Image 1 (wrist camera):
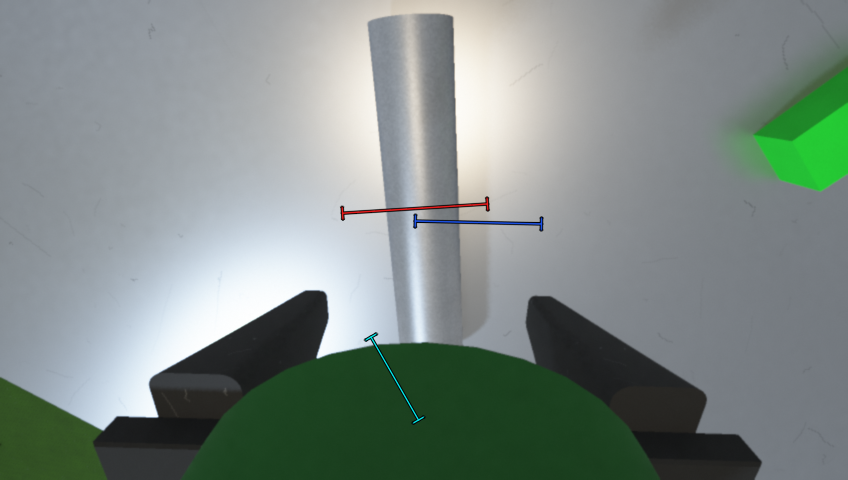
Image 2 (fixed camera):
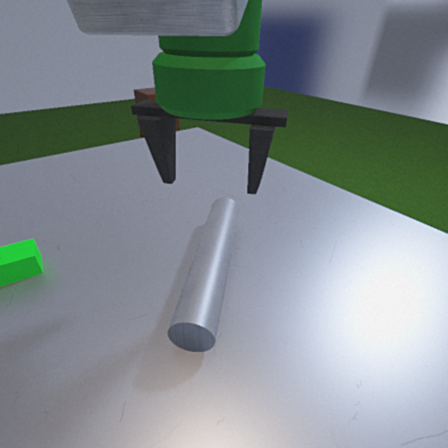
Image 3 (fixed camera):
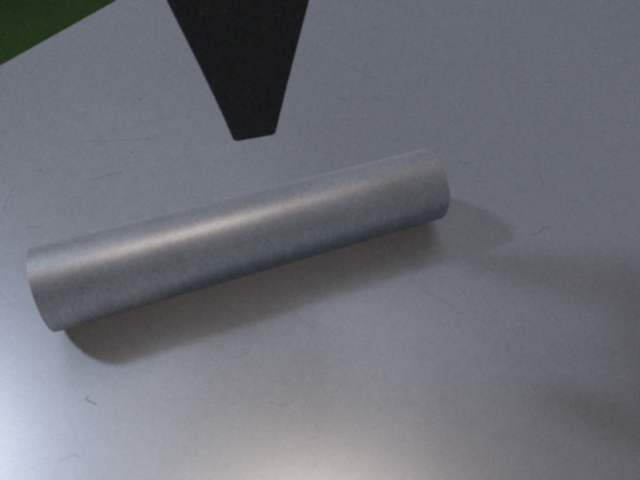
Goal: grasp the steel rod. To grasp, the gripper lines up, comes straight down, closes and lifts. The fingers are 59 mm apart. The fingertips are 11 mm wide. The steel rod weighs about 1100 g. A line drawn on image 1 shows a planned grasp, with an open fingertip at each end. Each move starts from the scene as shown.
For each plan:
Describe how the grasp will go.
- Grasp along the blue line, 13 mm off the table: A finger hits the steel rod on the way in.
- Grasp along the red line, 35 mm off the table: The fingers miss it, and close on air.
